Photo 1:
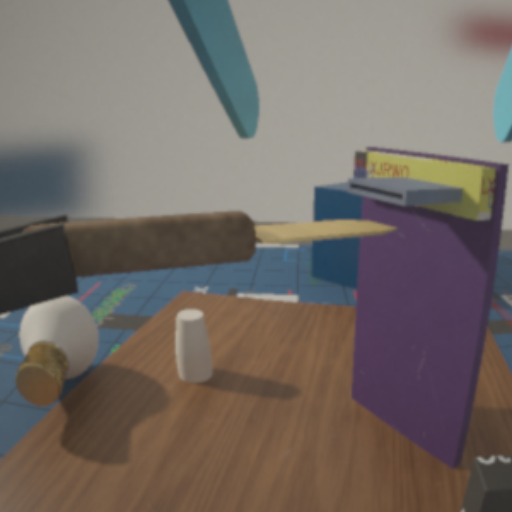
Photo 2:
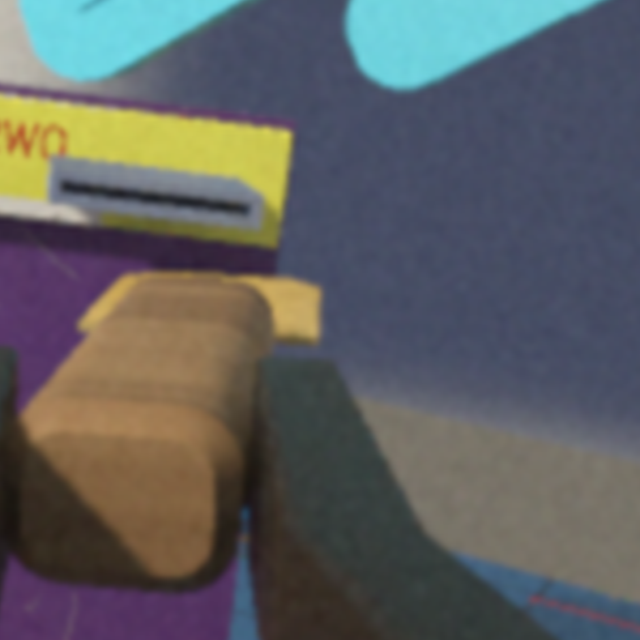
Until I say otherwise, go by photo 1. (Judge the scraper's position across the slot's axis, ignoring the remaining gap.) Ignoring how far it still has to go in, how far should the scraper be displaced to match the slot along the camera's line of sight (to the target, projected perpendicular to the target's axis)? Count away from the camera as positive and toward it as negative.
+8.2 mm
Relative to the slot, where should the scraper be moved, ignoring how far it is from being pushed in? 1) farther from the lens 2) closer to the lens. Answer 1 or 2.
1
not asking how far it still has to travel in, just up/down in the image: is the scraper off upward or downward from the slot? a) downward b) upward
a
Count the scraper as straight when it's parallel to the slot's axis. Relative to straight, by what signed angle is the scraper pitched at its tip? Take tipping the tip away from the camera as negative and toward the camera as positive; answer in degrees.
+11°
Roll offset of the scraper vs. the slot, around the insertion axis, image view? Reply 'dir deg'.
ccw 5
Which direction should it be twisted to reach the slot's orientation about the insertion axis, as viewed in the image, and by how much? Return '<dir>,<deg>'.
clockwise,5
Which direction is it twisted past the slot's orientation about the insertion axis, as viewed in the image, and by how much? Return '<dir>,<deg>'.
counterclockwise,5
